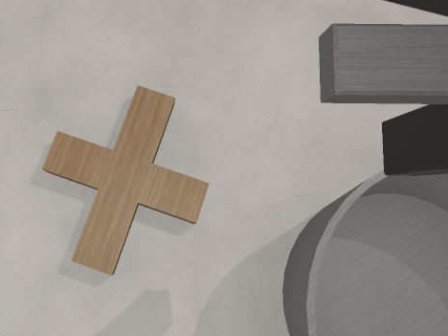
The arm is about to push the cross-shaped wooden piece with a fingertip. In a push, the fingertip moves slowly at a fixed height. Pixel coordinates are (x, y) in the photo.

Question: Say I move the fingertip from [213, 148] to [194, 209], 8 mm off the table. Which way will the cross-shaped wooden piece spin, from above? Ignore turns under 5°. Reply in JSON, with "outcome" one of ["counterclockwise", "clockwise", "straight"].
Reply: {"outcome": "clockwise"}
